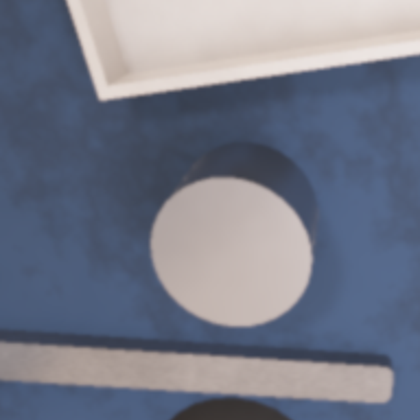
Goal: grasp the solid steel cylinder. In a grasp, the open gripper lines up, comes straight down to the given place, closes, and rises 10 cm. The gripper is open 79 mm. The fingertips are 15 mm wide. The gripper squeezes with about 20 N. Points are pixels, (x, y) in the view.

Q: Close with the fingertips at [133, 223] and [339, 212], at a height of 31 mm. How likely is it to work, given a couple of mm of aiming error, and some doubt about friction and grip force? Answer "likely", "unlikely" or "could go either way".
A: likely
